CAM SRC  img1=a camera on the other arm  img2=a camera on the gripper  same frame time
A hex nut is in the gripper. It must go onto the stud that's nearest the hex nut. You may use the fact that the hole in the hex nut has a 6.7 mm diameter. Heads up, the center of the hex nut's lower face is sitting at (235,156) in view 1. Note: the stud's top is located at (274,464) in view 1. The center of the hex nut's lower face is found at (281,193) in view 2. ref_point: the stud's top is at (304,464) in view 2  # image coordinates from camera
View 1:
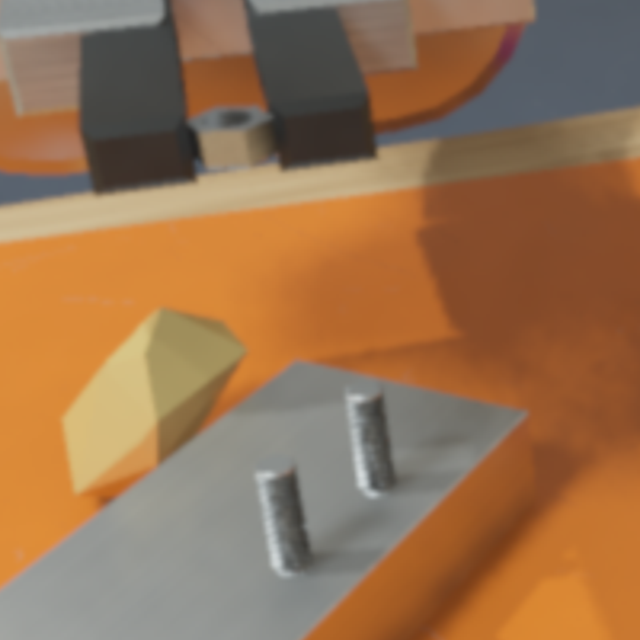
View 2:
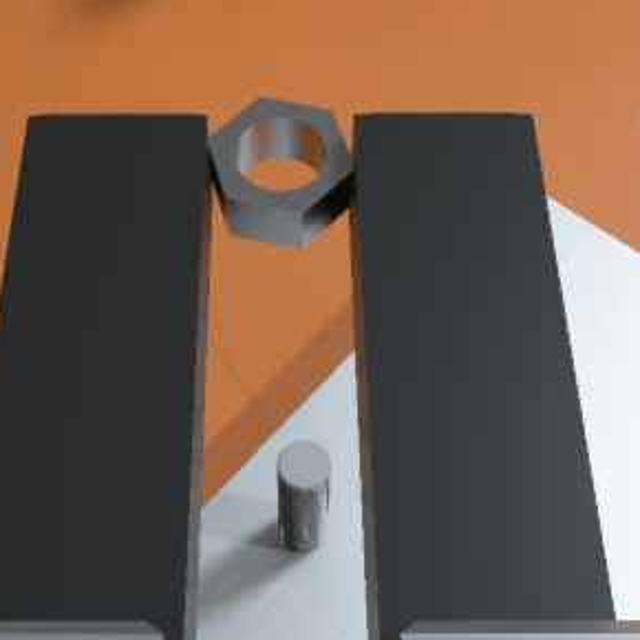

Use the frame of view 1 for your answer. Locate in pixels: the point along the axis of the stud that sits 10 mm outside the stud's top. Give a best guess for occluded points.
(263,406)
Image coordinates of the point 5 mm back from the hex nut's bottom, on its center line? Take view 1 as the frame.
(228,119)
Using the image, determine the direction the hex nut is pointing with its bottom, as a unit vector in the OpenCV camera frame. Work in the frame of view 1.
[0.01, 0.87, 0.50]
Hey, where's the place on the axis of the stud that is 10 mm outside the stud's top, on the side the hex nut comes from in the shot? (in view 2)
(306,421)
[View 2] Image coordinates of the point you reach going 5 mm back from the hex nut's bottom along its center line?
(280,153)
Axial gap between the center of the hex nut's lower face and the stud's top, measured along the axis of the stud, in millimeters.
48.1 mm
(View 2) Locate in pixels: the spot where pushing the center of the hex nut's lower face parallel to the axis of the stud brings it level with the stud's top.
(281,464)
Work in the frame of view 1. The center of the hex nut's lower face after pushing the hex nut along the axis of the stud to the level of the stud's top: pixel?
(291,461)
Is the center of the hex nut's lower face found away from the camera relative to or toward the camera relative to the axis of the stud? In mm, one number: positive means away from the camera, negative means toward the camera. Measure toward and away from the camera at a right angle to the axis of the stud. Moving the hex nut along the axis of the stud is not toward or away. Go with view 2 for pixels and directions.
-0.1
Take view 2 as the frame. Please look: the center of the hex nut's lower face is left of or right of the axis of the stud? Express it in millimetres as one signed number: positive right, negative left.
-2.5
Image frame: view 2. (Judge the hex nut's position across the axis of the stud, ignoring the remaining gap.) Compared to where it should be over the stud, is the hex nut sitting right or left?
left
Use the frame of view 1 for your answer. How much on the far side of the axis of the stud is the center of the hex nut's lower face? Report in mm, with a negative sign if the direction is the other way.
0.1
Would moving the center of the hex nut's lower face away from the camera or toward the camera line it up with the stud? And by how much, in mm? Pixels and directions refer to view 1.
toward, 0.1 mm
